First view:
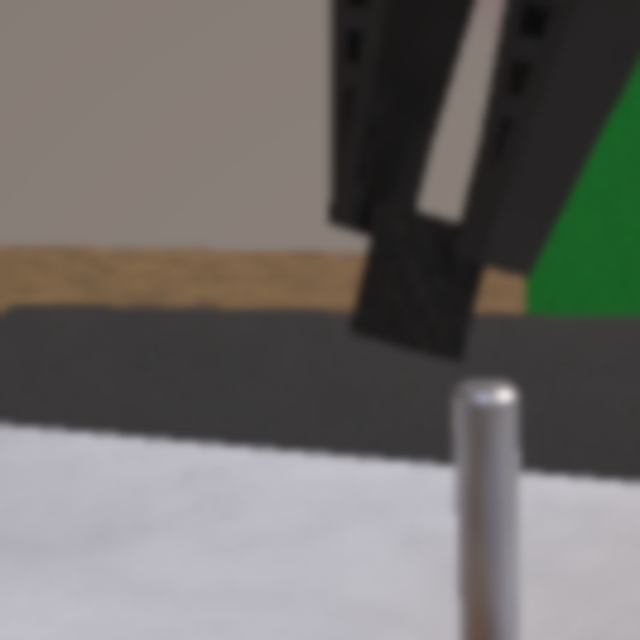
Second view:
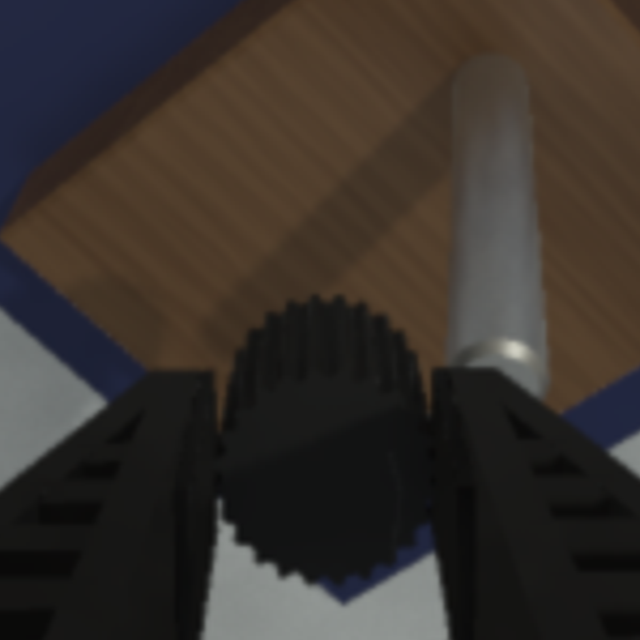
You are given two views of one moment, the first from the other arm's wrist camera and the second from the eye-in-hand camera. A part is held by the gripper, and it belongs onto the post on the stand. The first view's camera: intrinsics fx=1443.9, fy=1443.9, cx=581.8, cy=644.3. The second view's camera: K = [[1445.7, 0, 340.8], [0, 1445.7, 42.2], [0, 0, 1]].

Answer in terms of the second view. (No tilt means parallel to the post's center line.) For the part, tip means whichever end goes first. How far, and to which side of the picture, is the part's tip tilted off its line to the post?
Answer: 5° to the left
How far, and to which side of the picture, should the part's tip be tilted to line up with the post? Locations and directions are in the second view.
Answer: 5° to the right
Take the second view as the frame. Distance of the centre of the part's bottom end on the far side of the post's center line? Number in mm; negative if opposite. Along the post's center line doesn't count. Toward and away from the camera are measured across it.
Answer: -1.1
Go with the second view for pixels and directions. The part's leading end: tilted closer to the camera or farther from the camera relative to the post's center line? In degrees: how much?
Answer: 20 degrees farther
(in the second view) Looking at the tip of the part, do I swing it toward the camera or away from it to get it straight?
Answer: Toward
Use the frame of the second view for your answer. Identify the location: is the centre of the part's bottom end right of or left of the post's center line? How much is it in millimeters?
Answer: 14.7 mm left
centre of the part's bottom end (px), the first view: [405, 347]
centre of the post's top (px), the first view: [485, 386]
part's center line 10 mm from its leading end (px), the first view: [422, 276]
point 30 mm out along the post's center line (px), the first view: [480, 156]
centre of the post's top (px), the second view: [497, 387]
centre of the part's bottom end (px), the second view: [325, 388]
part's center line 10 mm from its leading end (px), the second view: [325, 434]
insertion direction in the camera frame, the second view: [0.08, -0.45, 0.89]
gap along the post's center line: 3.0 mm
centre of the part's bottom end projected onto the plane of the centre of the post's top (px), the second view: [328, 365]
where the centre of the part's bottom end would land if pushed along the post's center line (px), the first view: [406, 368]
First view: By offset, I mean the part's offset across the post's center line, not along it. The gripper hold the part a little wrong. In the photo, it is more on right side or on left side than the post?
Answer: Left side
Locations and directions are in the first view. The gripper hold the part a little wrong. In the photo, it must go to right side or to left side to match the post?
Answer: Right side
